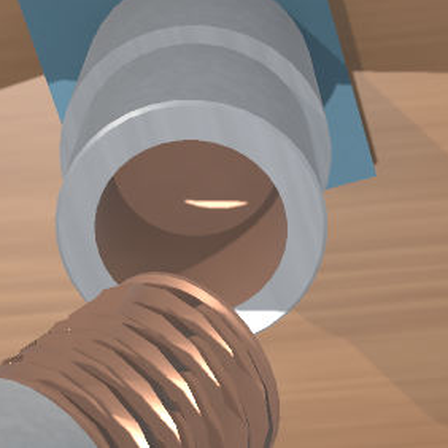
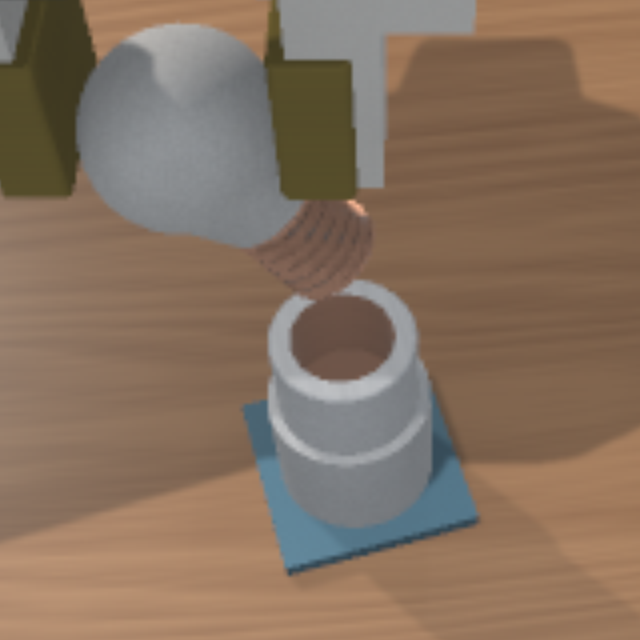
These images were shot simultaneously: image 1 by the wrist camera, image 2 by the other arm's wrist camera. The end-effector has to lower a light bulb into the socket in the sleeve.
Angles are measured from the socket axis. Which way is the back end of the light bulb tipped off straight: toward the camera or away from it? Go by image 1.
The back end is tipped away from the camera.
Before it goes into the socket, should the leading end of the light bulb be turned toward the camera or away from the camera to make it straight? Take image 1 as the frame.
away
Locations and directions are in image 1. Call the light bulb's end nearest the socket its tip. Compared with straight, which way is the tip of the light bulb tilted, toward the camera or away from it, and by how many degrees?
Toward the camera, 3°
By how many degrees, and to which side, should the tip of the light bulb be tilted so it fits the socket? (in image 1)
33° to the left
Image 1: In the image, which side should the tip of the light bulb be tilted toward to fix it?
Left
